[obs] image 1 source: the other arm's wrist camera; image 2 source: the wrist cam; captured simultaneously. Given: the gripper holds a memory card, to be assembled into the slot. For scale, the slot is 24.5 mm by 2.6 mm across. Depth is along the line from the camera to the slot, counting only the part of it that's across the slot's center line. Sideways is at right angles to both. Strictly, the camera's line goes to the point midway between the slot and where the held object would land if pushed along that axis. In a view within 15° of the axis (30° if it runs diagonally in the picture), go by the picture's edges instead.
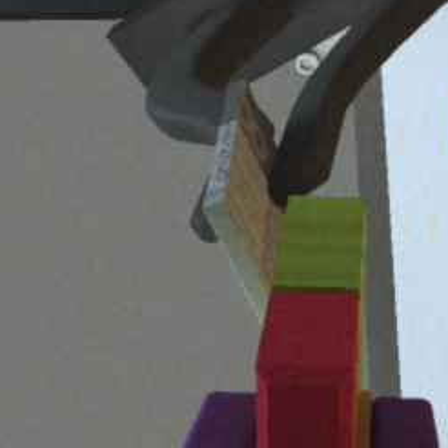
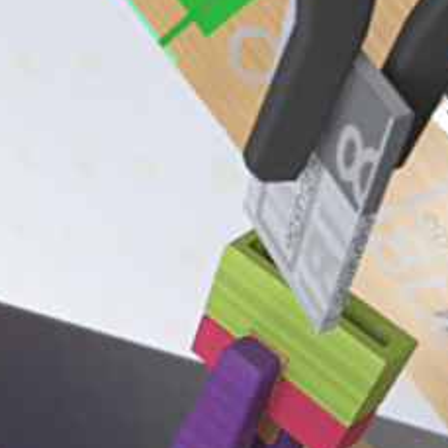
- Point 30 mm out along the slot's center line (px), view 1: (346, 173)
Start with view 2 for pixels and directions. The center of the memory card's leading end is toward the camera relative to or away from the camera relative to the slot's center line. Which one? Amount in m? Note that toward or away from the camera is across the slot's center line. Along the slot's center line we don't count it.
Toward, 0.005 m
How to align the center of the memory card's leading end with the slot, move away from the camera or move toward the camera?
Away
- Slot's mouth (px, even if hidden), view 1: (327, 333)
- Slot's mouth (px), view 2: (319, 289)
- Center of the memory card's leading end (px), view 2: (286, 267)
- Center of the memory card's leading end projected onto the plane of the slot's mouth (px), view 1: (255, 352)
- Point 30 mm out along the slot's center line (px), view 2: (407, 98)
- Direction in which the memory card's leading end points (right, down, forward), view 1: [0.05, 0.31, -0.95]
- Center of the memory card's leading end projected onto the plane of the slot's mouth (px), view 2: (271, 303)
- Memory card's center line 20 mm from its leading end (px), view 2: (322, 140)
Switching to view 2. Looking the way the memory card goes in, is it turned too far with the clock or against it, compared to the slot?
With it
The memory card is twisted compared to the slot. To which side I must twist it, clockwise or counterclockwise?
Counterclockwise
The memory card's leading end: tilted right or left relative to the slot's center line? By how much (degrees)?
Right, 5 degrees
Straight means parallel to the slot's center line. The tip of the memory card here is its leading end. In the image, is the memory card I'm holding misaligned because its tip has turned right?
Yes
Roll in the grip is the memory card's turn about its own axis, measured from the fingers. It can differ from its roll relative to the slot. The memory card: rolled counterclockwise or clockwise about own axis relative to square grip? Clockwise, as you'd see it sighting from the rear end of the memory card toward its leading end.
Counterclockwise
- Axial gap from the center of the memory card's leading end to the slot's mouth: 0.007 m
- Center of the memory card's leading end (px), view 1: (264, 307)
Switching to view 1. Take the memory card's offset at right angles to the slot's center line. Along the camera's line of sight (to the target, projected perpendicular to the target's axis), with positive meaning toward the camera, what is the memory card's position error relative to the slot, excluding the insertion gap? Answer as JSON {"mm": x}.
{"mm": -3}
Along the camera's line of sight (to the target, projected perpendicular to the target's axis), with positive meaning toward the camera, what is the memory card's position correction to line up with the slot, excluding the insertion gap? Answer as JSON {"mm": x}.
{"mm": 3}
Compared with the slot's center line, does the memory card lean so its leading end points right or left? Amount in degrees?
Right, 4 degrees
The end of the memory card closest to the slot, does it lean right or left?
It leans right.
